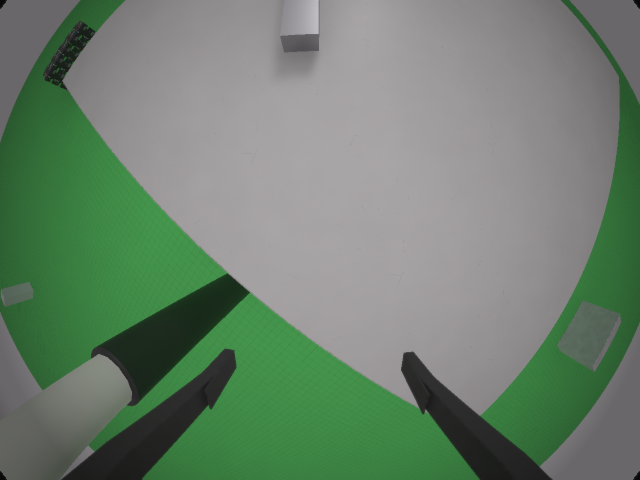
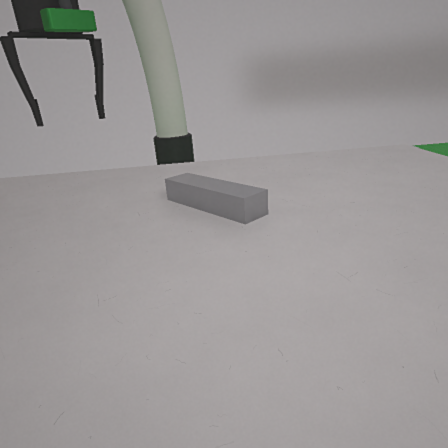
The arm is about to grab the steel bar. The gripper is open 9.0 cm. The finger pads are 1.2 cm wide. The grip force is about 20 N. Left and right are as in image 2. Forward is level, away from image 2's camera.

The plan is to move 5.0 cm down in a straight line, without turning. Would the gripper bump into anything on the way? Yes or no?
No
